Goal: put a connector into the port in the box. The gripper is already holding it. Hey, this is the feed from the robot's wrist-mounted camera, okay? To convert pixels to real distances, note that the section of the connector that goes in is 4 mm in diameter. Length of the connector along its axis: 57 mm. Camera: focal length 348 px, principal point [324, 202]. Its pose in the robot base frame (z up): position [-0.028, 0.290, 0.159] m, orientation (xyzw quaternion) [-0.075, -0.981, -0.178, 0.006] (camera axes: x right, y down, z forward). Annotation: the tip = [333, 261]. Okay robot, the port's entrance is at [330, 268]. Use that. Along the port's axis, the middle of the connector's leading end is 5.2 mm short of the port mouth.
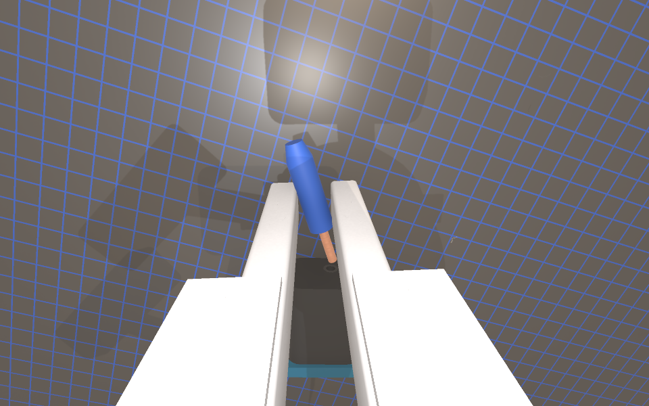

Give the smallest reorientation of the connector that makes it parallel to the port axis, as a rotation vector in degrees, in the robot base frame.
[3, -1, -19]
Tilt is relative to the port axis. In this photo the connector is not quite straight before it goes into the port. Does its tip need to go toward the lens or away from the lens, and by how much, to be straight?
Toward the lens, 4.6°
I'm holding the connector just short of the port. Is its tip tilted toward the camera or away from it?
Away from the camera.
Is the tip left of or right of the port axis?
Right
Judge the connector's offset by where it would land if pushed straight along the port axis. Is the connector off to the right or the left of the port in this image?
The right
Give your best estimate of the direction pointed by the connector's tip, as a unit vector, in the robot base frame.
[-0.14, 0.99, -0.05]
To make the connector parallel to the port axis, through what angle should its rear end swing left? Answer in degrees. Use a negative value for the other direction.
-18.4
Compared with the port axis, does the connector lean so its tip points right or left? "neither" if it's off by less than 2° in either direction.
Right
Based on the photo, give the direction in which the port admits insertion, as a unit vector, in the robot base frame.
[0.19, 0.98, 0.00]
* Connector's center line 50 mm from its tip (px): [299, 158]
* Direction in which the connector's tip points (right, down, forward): [0.28, 0.88, 0.39]
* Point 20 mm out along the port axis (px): [332, 229]
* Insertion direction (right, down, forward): [-0.04, 0.94, 0.35]
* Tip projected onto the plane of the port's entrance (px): [332, 271]
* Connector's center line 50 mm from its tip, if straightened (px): [339, 151]
